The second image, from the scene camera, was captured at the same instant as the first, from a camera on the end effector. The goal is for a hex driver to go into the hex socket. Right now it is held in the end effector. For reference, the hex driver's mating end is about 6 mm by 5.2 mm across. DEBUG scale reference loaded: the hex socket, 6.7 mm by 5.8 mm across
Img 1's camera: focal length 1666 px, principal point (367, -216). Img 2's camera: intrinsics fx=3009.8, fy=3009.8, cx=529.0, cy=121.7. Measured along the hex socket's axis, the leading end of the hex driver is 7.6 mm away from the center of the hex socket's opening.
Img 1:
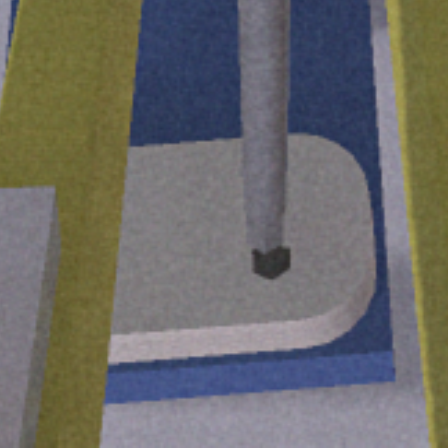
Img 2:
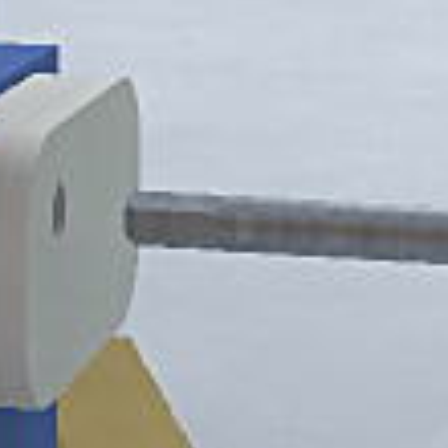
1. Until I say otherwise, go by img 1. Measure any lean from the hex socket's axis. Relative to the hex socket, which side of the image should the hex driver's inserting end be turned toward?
Right
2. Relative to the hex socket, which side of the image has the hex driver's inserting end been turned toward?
Left
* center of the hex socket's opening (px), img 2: (59, 211)
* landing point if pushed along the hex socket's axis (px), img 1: (270, 257)
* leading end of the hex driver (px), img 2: (130, 217)
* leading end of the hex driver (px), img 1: (264, 235)
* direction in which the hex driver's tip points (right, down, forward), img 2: [-0.98, -0.05, 0.17]
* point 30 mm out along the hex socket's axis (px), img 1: (247, 164)
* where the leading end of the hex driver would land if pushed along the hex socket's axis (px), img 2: (59, 214)
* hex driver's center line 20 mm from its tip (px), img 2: (313, 228)
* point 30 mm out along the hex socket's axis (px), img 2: (339, 224)
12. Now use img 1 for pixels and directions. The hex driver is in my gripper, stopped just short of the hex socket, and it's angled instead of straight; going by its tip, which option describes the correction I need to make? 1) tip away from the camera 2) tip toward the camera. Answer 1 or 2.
2
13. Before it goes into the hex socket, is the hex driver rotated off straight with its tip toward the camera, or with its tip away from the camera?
It's rotated with its tip away from the camera.
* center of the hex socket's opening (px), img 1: (270, 259)
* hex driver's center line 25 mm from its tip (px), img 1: (264, 154)
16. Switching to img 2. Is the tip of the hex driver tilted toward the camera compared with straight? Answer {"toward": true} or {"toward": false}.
{"toward": false}
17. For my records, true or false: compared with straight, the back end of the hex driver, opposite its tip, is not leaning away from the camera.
True
